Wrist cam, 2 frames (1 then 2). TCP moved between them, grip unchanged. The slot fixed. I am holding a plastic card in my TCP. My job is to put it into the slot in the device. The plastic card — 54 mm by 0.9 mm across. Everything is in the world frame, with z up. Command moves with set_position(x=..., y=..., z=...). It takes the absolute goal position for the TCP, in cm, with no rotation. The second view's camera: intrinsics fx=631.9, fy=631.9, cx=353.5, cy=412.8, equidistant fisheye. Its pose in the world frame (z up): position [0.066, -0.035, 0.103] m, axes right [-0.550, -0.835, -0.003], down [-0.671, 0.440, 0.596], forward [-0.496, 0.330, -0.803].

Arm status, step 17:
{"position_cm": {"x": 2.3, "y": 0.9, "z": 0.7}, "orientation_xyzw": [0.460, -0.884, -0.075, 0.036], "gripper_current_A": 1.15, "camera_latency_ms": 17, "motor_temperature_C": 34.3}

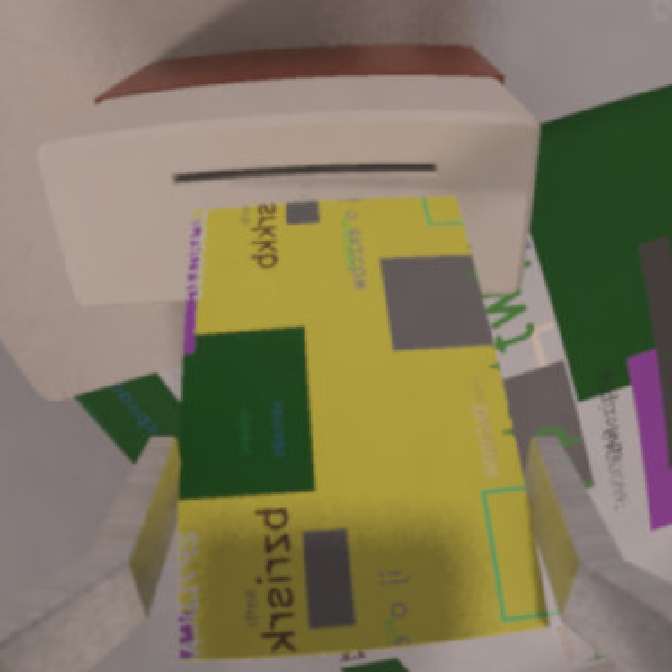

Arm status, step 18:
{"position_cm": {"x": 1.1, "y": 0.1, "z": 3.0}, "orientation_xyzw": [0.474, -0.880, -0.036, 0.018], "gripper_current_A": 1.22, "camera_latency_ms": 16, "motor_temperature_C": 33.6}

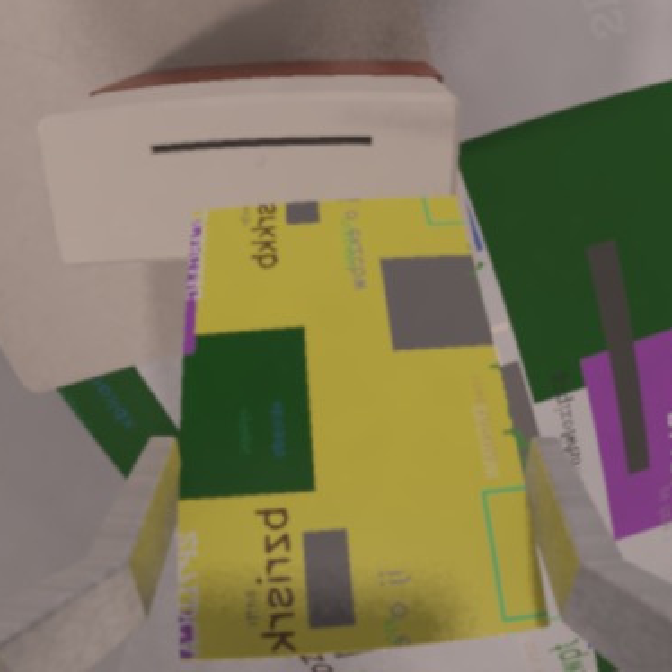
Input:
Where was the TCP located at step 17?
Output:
{"x": 2.3, "y": 0.9, "z": 0.7}
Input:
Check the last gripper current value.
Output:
1.22 A
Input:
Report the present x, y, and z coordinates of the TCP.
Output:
{"x": 1.1, "y": 0.1, "z": 3.0}
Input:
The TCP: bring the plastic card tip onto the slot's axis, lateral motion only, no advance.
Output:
set_position(x=2.6, y=1.2, z=3.0)
